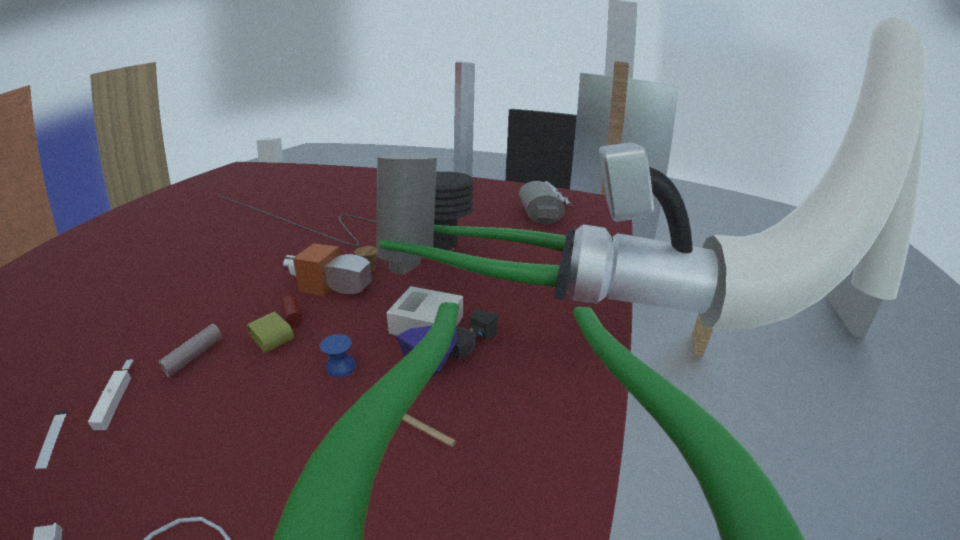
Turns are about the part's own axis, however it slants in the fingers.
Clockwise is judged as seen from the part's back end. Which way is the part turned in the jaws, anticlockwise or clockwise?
clockwise
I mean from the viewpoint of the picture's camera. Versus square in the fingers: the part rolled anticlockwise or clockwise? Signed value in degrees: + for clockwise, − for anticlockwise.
7
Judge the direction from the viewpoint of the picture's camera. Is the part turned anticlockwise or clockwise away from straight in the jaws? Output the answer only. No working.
clockwise
